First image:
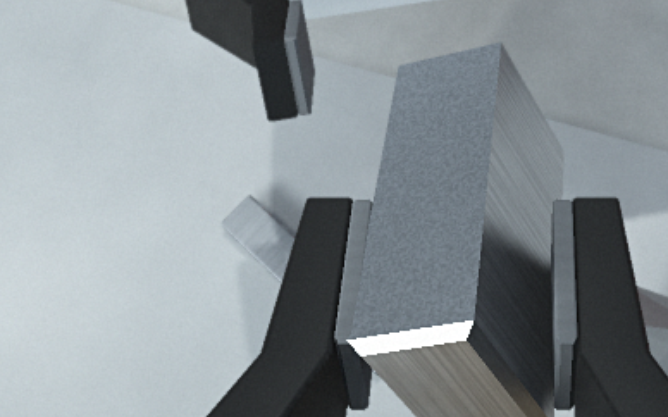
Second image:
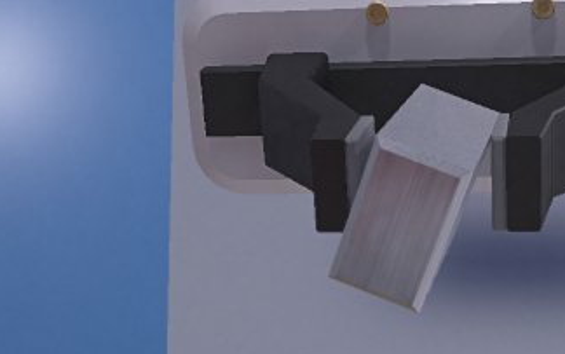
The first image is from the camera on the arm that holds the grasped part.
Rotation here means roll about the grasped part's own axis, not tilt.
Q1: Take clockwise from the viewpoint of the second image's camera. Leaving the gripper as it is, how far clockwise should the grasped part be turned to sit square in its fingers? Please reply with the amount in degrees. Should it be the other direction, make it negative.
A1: -22
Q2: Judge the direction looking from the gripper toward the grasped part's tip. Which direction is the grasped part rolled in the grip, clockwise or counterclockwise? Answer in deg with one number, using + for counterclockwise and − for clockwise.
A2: 22
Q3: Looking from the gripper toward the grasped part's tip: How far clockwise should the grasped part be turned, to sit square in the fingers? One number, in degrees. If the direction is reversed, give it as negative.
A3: 22
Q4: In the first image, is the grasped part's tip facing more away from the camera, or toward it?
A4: away
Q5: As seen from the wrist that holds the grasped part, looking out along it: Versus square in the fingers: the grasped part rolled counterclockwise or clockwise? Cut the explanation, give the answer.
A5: counterclockwise
